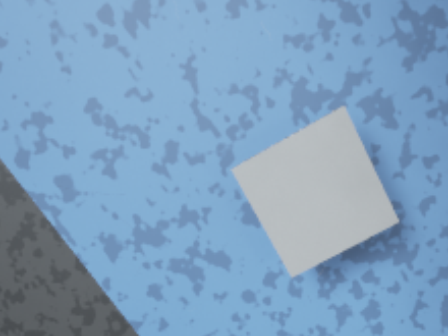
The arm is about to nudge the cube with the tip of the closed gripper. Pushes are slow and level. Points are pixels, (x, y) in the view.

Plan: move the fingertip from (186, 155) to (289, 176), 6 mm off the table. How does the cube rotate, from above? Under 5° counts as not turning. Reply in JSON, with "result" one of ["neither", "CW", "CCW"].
{"result": "CW"}
